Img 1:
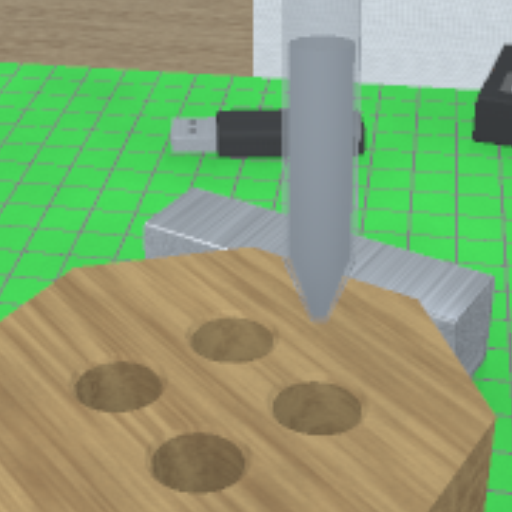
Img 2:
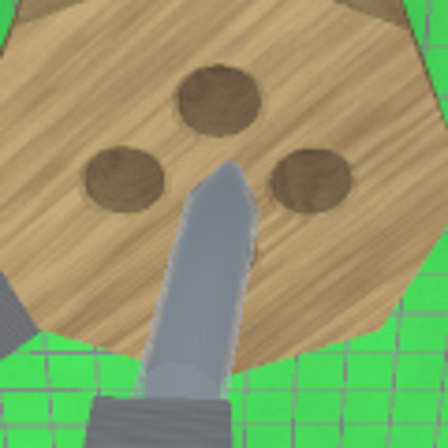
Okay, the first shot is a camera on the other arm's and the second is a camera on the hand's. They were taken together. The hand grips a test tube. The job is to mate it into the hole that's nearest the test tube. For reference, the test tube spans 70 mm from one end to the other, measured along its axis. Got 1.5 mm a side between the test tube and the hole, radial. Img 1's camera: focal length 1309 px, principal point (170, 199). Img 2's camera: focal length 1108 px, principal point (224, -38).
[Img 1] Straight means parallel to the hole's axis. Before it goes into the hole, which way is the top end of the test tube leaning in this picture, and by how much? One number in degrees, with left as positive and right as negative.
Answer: 2°
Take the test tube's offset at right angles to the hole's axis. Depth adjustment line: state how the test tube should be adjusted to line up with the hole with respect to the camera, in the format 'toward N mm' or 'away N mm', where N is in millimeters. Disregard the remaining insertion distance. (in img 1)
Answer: away 2 mm
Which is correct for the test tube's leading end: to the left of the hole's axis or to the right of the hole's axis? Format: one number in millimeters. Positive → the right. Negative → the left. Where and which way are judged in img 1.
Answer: 0
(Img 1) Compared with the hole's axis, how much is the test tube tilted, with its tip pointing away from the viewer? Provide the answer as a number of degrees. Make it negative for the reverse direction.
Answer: -9
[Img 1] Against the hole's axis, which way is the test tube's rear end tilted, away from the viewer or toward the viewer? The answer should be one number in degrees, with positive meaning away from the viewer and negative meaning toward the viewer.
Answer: 9
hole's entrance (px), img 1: (317, 403)
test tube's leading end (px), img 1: (319, 319)
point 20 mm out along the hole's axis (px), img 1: (322, 288)
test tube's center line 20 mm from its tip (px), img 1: (320, 184)
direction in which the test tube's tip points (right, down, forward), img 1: [0.03, 0.94, 0.34]
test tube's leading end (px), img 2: (231, 167)
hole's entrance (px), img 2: (219, 105)
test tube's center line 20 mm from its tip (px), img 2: (208, 267)
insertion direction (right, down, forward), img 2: [-0.01, -0.43, 0.90]
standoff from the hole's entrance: 16 mm
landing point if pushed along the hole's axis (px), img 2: (229, 106)
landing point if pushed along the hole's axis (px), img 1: (315, 409)
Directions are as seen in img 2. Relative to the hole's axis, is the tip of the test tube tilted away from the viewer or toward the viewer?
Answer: toward
